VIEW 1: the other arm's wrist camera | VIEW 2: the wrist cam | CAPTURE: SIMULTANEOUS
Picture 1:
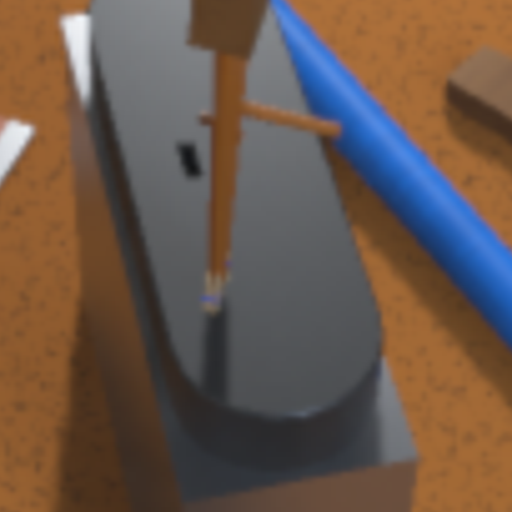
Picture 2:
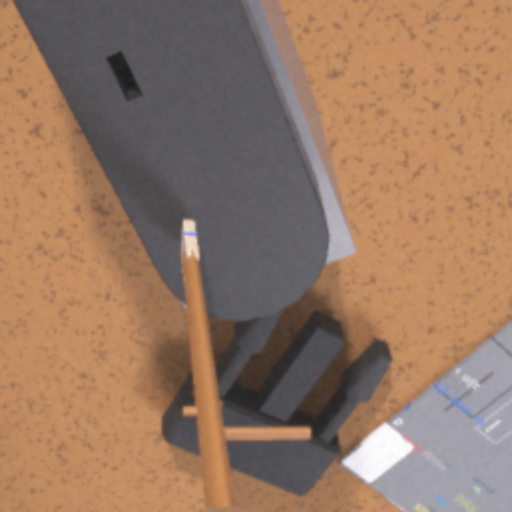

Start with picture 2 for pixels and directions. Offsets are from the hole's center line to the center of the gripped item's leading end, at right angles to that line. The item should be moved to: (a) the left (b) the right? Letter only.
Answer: a
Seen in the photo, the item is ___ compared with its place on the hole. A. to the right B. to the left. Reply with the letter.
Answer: A
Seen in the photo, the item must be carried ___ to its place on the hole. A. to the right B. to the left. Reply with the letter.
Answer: B
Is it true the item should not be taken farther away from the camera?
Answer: Yes
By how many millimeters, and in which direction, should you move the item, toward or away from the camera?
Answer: 18.7 mm toward the camera
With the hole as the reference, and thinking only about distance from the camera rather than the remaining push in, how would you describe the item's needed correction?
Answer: Closer to the camera
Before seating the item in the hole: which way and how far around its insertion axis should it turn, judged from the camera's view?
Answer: counterclockwise 28°
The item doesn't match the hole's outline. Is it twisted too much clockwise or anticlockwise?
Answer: clockwise
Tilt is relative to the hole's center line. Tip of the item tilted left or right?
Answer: Left
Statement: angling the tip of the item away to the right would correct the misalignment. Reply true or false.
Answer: true
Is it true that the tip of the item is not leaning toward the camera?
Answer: No
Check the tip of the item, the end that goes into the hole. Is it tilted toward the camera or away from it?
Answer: Toward the camera
